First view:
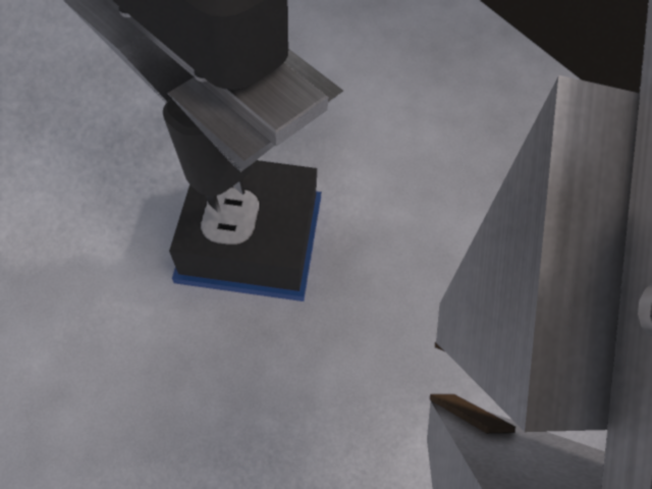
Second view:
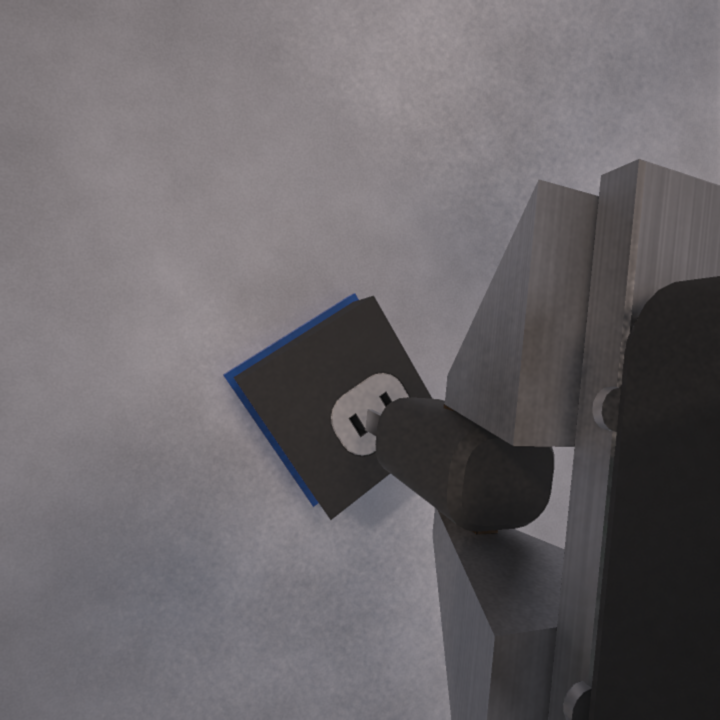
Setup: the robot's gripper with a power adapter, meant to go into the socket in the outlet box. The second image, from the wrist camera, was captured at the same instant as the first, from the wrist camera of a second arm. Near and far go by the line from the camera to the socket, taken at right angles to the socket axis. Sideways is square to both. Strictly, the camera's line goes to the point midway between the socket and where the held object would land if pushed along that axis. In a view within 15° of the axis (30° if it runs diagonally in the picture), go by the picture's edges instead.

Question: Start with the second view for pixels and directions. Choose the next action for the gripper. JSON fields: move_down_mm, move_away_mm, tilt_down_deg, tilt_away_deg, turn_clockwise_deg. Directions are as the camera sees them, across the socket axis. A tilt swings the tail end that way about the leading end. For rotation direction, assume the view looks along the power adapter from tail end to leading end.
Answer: {"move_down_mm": 0.0, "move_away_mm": 0.0, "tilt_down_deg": -2, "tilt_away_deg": -2, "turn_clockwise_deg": -38}
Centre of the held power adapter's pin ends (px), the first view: [227, 199]
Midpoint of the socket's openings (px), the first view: [230, 214]
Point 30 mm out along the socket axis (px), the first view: [222, 172]
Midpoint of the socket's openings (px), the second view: [373, 414]
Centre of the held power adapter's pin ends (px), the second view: [387, 420]
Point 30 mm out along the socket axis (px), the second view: [414, 431]
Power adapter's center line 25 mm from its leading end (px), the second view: [428, 440]
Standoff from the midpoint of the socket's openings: 11.7 mm
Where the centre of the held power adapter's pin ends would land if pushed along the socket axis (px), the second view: [373, 414]
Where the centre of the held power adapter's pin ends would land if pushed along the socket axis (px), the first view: [230, 214]
